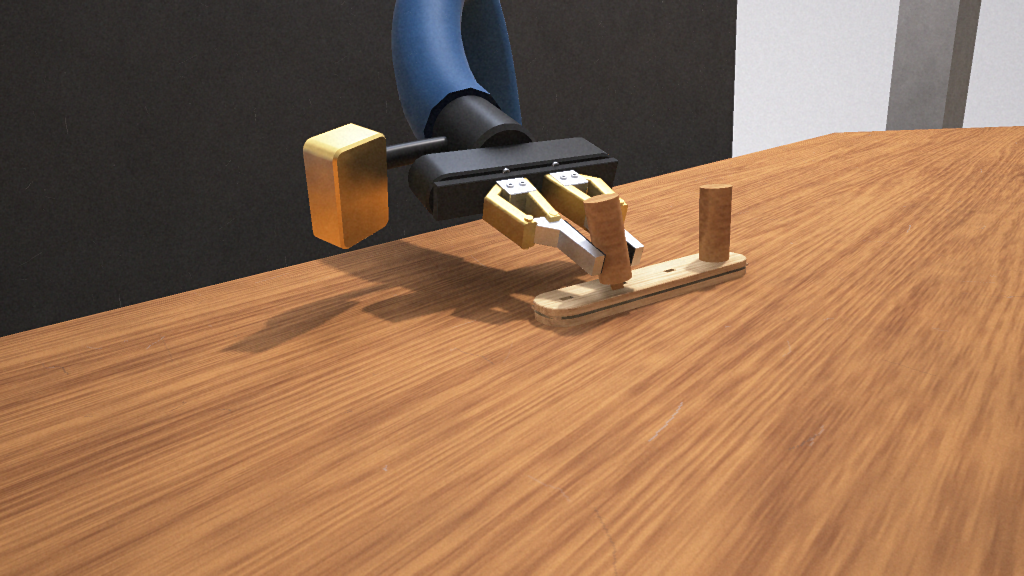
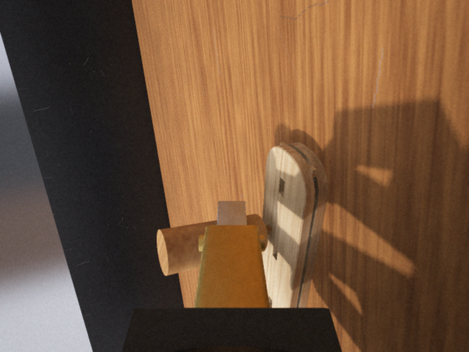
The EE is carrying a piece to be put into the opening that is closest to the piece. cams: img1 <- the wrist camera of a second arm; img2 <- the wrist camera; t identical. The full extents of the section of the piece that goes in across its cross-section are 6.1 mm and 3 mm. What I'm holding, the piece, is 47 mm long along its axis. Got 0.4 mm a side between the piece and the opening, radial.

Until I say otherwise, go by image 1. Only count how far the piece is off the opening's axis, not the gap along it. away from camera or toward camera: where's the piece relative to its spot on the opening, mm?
toward camera, 10 mm
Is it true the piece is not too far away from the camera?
Yes
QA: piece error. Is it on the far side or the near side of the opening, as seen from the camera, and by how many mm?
Near side, 10 mm
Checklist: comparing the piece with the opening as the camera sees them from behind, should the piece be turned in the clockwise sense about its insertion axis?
No
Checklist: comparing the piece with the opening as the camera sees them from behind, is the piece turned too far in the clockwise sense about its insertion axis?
Yes
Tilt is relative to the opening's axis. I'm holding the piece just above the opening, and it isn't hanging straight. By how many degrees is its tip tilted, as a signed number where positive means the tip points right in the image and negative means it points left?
8°
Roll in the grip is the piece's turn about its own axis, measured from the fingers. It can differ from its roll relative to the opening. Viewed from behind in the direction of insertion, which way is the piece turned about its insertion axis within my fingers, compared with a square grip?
Clockwise
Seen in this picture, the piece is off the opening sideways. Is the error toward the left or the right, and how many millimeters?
Toward the left, 2 mm
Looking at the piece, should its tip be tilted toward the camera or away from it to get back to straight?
toward
